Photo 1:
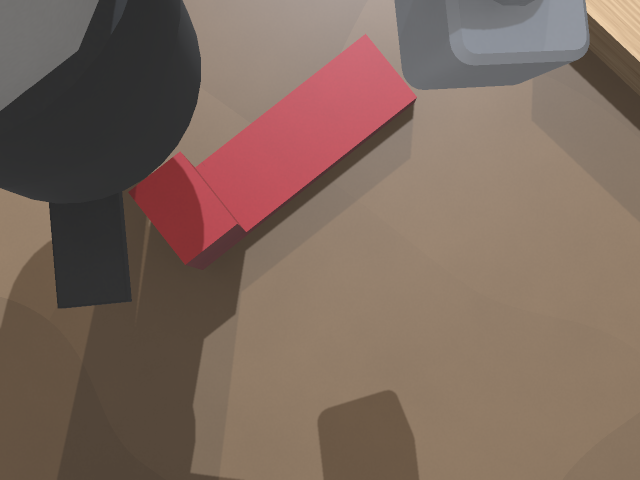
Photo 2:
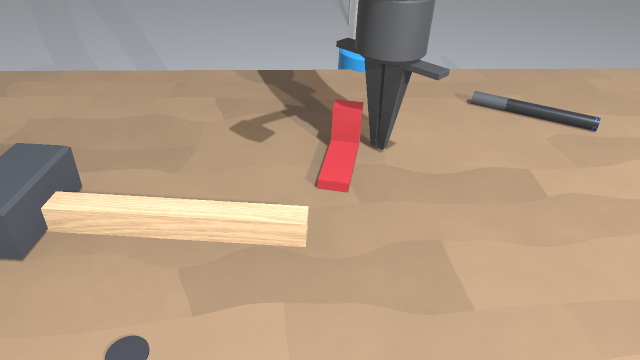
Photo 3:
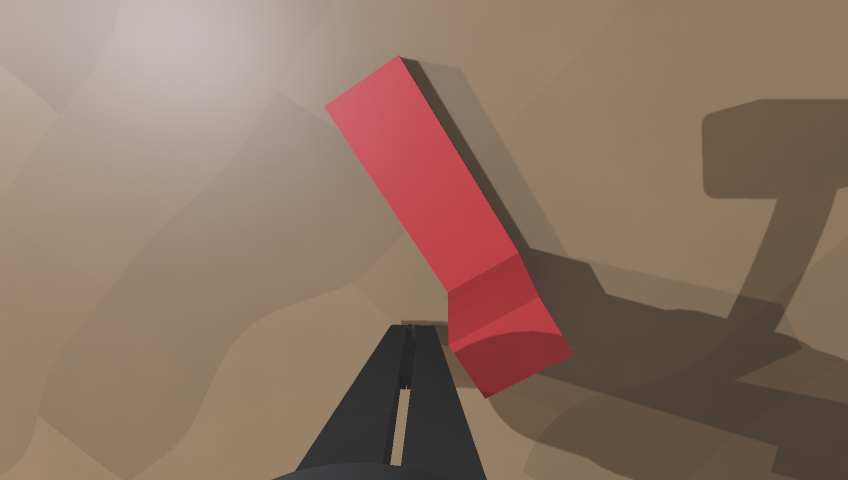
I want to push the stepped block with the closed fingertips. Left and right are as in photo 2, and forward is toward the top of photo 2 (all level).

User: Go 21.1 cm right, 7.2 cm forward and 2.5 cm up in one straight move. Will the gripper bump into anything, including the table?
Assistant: No.
